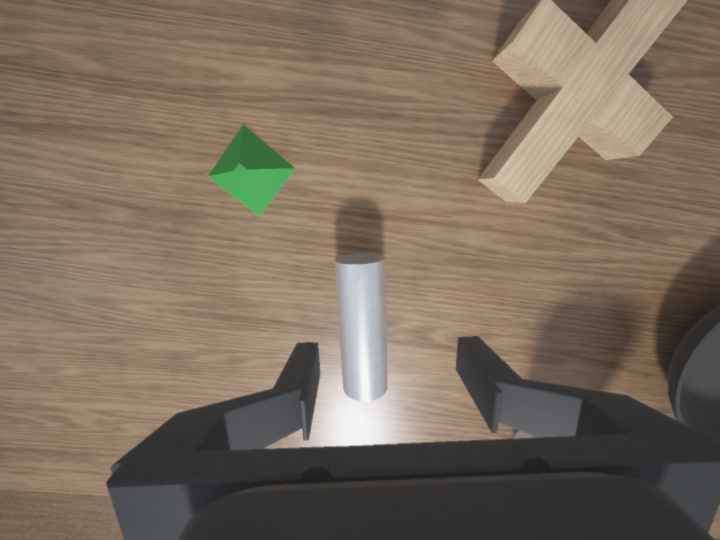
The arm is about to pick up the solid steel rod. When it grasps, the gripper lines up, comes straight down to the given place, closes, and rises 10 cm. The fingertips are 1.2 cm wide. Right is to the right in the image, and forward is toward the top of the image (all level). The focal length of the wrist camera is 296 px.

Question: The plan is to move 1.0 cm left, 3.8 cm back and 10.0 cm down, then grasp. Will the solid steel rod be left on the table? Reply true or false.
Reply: false
